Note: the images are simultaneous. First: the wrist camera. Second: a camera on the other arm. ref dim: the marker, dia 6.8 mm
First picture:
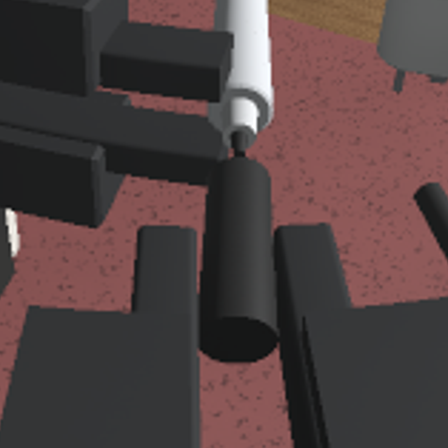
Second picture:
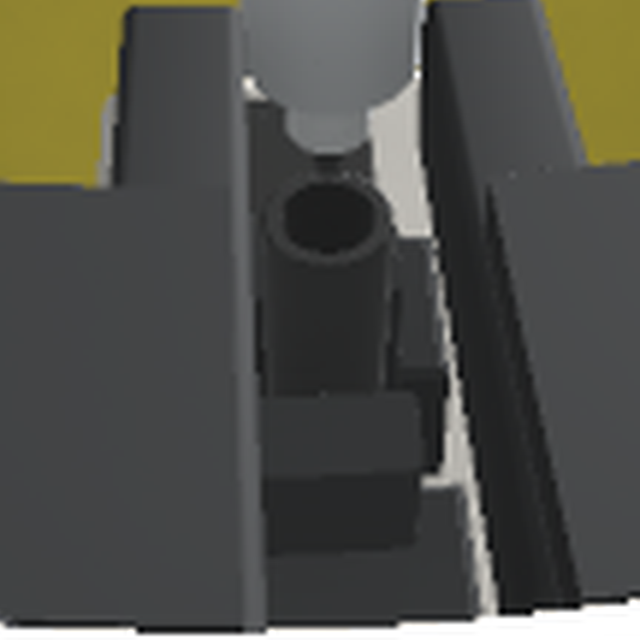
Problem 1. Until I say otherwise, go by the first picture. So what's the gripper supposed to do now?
It's lined up and straight, so guide it straight on.

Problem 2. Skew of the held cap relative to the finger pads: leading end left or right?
right

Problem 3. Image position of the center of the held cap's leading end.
(238, 179)

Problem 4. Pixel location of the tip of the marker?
(239, 154)

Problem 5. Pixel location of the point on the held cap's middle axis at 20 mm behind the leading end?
(237, 258)

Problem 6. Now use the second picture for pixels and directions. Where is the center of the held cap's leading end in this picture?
(328, 217)

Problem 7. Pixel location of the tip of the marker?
(328, 166)

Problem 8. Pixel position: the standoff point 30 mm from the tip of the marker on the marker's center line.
(323, 349)

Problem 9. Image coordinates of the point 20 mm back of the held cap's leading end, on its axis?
(325, 335)

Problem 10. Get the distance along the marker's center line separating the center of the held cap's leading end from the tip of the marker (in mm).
7

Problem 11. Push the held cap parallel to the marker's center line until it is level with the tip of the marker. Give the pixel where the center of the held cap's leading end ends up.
(329, 166)

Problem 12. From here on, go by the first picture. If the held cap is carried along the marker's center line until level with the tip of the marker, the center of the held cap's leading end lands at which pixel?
(239, 154)

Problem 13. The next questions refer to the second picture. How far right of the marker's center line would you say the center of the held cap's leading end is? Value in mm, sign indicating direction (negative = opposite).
0

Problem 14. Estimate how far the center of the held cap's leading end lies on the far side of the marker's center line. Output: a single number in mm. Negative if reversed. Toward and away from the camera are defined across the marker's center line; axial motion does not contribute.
0
